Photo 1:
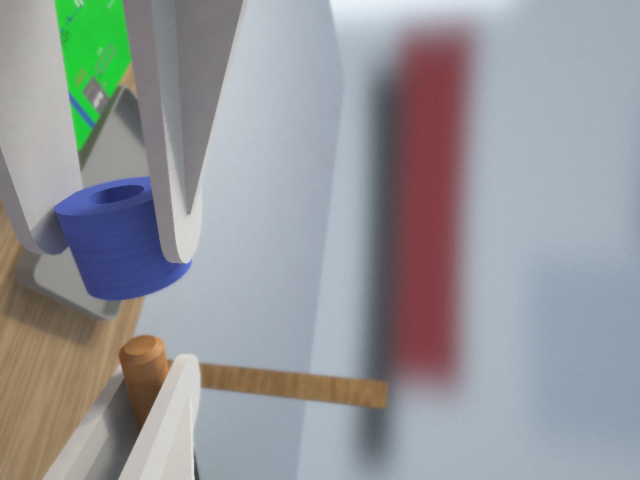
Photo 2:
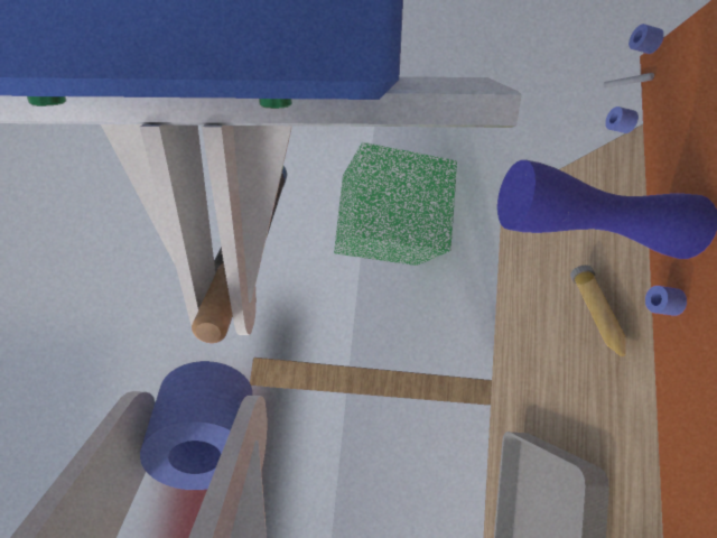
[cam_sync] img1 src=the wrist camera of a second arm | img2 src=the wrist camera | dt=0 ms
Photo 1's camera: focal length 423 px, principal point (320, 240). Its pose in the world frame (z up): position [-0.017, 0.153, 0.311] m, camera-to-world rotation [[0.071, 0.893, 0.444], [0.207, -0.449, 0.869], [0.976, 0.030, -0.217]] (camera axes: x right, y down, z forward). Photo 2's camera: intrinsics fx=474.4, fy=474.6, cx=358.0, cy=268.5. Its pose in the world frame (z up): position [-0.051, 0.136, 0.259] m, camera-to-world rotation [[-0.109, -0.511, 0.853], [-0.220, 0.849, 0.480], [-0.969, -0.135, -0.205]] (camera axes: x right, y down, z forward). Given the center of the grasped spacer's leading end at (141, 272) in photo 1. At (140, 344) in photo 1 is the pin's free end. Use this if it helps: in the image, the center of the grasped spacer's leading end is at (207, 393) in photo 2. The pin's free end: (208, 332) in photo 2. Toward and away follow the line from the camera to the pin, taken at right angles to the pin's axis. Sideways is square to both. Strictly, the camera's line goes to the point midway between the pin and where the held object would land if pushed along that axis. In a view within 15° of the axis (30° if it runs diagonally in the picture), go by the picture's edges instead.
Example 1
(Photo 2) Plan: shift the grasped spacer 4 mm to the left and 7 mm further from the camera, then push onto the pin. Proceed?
No. That move goes the wrong way. Swing the grasped spacer's back end 6.3° to the left, pivoting on its leading end. Shift the grasped spacer 4 mm to the left and 7 mm nearer to the camera. Then guide it straight on.
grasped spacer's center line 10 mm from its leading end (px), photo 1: (123, 219)
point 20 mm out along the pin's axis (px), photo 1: (115, 237)
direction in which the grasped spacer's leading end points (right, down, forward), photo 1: [0.09, 0.89, 0.44]
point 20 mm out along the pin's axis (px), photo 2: (177, 407)
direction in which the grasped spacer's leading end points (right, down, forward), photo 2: [-0.13, -0.52, 0.85]
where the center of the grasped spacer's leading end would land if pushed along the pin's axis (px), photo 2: (218, 361)
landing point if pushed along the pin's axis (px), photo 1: (150, 316)
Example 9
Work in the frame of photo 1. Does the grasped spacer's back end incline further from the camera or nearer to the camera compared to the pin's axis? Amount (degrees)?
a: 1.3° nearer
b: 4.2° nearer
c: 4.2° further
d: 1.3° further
c
